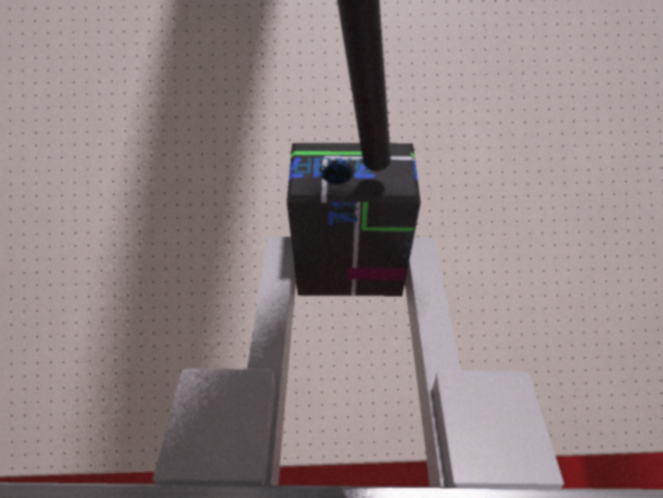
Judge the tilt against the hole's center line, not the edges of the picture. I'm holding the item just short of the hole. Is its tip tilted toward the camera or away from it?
Away from the camera.
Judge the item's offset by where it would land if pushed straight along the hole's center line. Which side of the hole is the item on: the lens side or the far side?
the lens side
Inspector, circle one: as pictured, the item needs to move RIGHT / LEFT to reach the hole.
Left
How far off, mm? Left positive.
-8.4 mm
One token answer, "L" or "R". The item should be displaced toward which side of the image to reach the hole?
L
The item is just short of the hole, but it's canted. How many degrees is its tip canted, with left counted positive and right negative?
-8°
